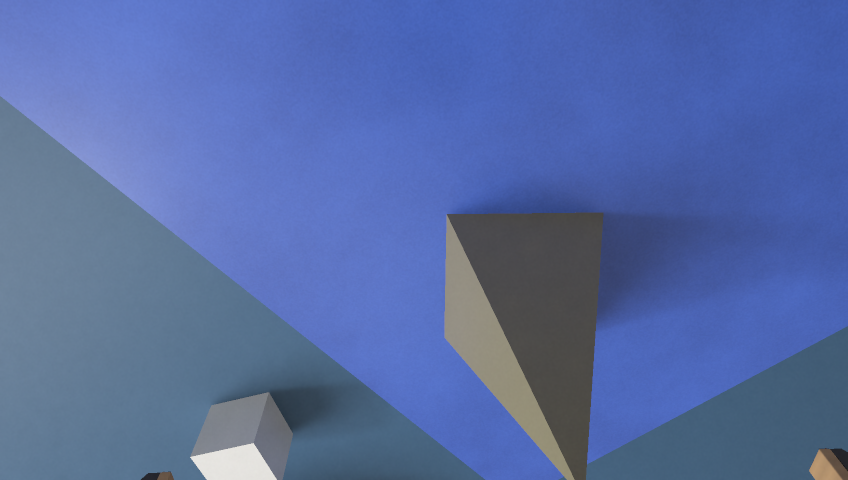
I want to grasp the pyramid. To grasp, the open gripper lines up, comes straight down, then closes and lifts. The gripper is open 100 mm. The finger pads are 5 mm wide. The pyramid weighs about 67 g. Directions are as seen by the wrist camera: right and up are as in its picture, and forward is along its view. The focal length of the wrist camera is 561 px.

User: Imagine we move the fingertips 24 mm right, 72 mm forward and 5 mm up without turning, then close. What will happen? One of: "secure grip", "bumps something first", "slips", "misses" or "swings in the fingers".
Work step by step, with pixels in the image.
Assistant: Open fingertips: (371, 354) and (720, 342)
Their height above the table: 39 mm
Way in: clear.
The fingers overlap it by 43 mm from their tips.
Width at the pads: 27 mm
Once gripped, the pads press on it about 15° from head-on.
Weight: about 67 g
Center of mass: (530, 316), 2 mm horizontally from the middle of where it's gripped
The pads can hold that.
Answer: secure grip
